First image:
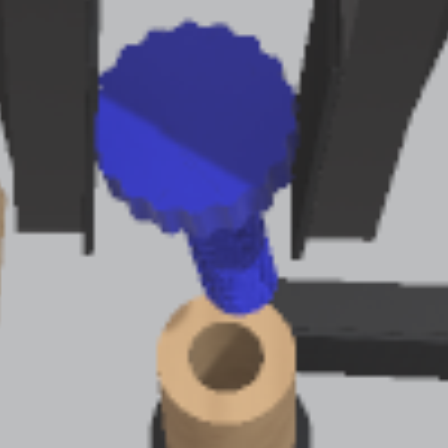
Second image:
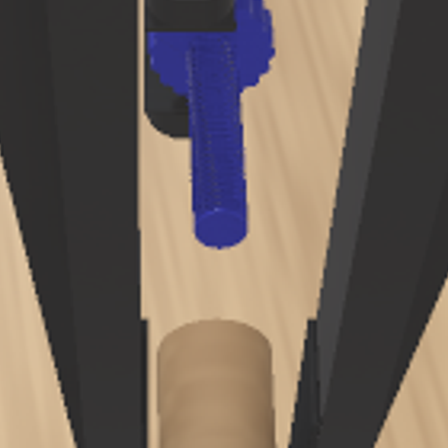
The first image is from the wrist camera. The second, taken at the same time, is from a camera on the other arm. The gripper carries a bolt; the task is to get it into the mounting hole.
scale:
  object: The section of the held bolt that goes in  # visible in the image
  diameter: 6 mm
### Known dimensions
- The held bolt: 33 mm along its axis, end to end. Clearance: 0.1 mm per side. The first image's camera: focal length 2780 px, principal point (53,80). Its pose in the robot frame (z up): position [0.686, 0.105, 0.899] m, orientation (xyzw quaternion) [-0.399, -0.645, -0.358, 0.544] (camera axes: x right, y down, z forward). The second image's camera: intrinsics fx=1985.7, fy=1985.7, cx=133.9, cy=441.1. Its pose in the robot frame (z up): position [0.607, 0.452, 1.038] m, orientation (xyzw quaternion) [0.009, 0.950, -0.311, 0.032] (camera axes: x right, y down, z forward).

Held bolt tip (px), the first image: (240,281)
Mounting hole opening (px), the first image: (226,356)
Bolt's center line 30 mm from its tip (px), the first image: (196,131)
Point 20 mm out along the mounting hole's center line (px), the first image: (221,270)
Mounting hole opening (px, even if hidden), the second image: (214,353)
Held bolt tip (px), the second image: (221,231)
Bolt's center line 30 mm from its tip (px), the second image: (211,43)
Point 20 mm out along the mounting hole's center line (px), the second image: (210,202)
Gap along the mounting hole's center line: 14.9 mm
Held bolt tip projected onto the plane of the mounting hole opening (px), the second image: (224,345)
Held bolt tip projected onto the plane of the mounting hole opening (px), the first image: (242,345)
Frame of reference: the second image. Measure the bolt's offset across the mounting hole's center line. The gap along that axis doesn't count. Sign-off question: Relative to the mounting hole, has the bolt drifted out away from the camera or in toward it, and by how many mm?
In toward the camera, 1.3 mm
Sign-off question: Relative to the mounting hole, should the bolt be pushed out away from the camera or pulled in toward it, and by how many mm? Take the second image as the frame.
Out away from the camera, 1.3 mm
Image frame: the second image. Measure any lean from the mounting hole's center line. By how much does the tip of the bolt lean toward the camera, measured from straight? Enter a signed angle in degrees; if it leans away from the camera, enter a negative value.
5°
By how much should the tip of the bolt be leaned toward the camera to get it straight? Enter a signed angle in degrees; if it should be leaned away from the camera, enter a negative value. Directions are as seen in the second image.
-5°
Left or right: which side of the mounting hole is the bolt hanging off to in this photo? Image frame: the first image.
right
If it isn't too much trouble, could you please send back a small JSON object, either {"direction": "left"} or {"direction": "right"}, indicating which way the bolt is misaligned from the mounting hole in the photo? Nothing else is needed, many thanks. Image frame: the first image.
{"direction": "right"}
